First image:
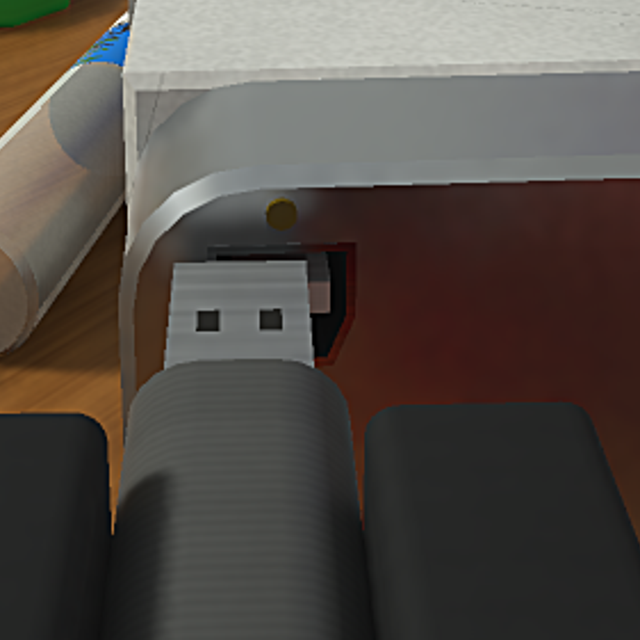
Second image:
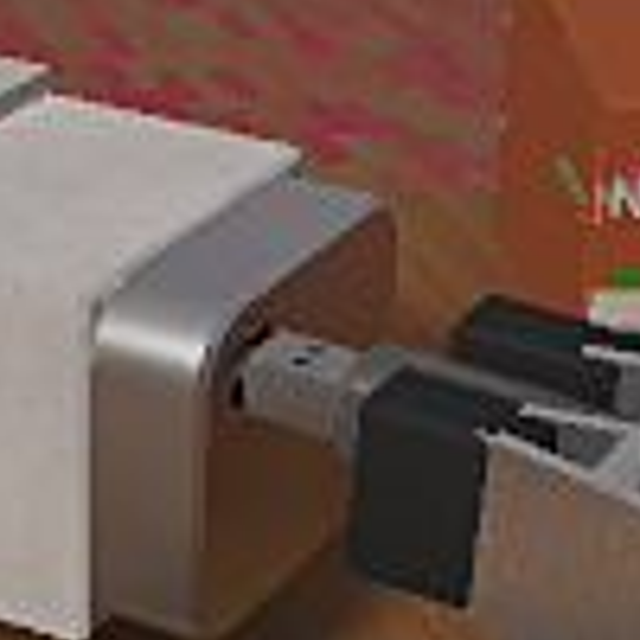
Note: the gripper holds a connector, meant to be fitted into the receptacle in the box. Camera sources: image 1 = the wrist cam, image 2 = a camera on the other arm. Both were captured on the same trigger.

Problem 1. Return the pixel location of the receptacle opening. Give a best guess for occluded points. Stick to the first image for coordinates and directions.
(282, 306)
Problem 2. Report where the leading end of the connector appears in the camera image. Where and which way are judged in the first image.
(240, 311)
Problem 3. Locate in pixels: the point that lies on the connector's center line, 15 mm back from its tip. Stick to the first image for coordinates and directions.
(239, 508)
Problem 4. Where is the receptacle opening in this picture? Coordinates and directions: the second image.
(249, 370)
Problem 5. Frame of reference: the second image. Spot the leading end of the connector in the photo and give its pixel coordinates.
(260, 372)
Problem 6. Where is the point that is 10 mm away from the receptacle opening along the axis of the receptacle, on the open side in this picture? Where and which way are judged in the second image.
(332, 391)
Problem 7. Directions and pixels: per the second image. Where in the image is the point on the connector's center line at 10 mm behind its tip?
(343, 398)
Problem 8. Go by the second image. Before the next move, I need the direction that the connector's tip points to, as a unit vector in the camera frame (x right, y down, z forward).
[-0.87, -0.29, 0.41]
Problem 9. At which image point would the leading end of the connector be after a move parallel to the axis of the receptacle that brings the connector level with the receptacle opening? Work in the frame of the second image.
(238, 366)
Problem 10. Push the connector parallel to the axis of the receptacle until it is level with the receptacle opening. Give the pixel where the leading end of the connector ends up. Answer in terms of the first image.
(240, 286)
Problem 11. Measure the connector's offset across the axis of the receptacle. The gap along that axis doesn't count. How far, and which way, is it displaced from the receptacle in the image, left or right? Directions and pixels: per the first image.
2.6 mm left
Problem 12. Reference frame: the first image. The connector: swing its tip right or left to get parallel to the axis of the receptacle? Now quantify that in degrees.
1° left
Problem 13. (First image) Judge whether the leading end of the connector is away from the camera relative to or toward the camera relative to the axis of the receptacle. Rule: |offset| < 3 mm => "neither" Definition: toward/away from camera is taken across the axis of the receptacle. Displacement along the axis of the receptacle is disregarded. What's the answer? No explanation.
neither
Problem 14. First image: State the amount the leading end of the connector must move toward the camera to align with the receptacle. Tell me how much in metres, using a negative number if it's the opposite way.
-0.0017
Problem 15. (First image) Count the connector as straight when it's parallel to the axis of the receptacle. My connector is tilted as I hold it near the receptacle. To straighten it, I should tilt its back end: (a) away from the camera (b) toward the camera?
b
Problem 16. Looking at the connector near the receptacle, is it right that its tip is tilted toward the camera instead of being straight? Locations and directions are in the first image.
Yes
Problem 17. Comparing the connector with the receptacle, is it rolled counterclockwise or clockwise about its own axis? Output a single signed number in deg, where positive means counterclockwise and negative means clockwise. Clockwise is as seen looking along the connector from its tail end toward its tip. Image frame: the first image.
0
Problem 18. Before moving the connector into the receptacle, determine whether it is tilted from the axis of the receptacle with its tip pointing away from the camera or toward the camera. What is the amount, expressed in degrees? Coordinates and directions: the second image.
0°
